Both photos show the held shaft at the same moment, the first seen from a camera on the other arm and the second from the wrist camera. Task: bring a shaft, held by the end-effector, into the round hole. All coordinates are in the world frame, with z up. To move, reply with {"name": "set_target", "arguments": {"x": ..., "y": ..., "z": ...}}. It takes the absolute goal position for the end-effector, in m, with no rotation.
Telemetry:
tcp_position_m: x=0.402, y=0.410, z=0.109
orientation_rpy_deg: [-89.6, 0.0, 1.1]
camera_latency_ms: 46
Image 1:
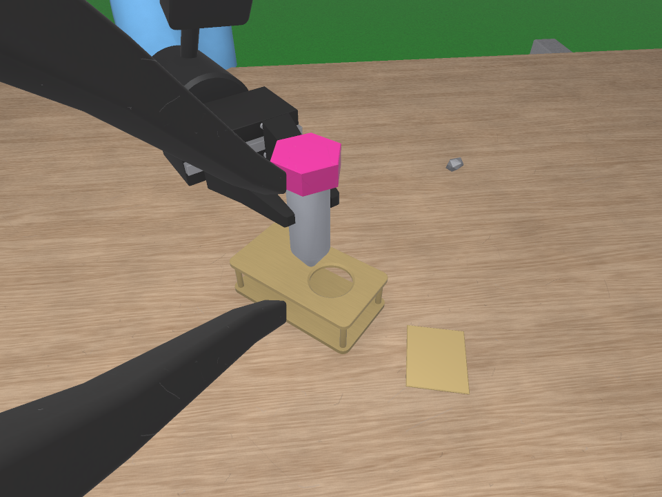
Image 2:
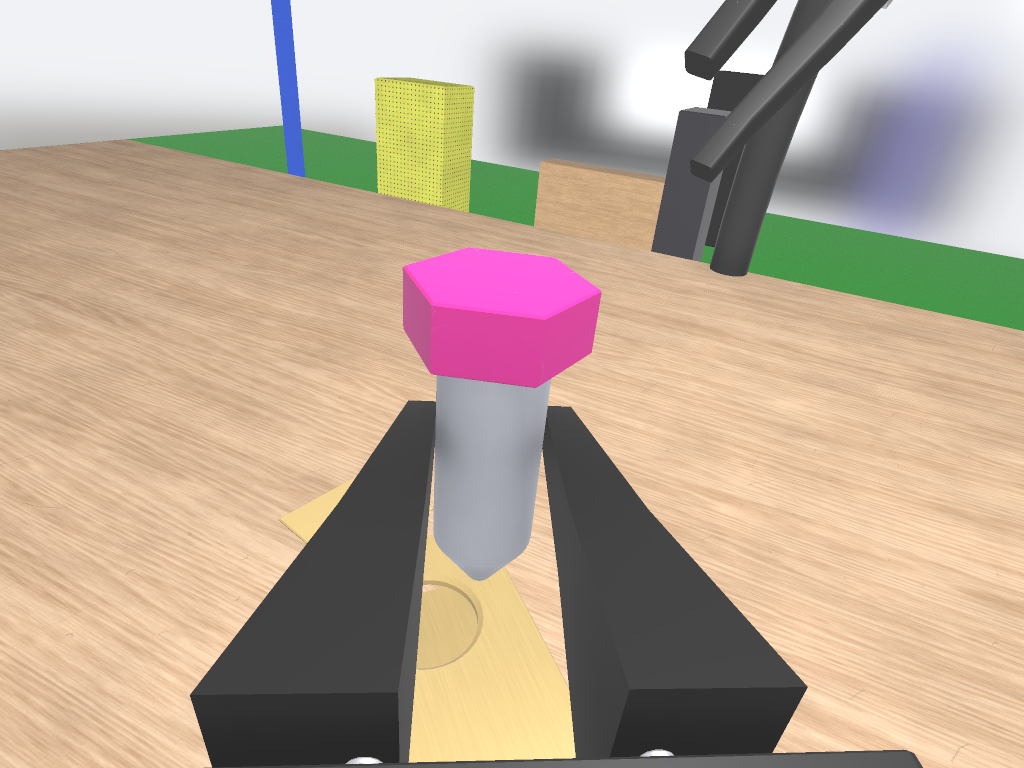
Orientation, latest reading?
[-89.6, 0.0, 1.1]

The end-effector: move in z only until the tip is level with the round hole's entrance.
{"name": "set_target", "arguments": {"x": 0.402, "y": 0.410, "z": 0.085}}

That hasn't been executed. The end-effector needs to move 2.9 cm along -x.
{"name": "set_target", "arguments": {"x": 0.373, "y": 0.410, "z": 0.109}}
